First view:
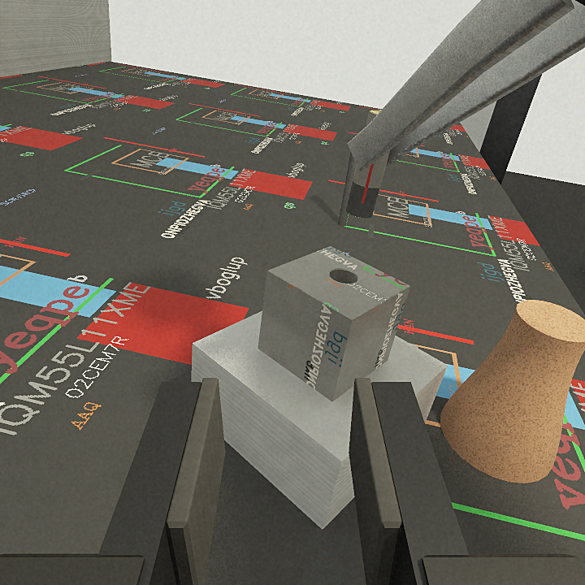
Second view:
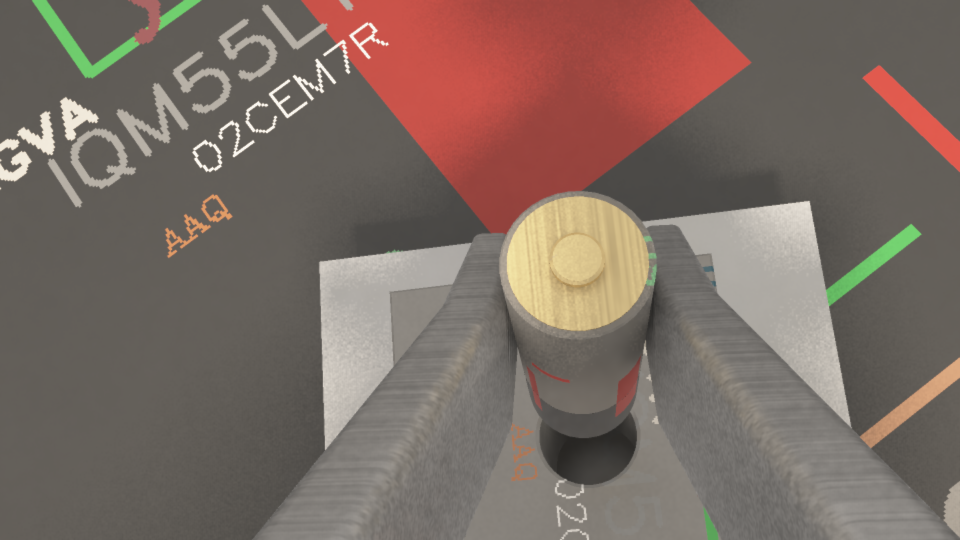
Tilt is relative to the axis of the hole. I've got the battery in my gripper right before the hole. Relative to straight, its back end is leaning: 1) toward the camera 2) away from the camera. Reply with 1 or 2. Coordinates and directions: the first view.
2
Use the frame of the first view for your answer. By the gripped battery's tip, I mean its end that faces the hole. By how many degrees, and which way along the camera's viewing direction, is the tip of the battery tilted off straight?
3° toward the camera
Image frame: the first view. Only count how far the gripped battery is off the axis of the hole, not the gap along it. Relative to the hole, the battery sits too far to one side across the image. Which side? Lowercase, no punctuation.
right
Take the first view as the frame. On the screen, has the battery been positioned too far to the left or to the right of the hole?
It has been positioned too far to the right.
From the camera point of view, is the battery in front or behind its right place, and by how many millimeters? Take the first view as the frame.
Behind, 1.3 mm
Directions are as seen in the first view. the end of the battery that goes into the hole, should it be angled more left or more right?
right
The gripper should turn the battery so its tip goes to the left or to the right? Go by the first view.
So the tip goes to the right.
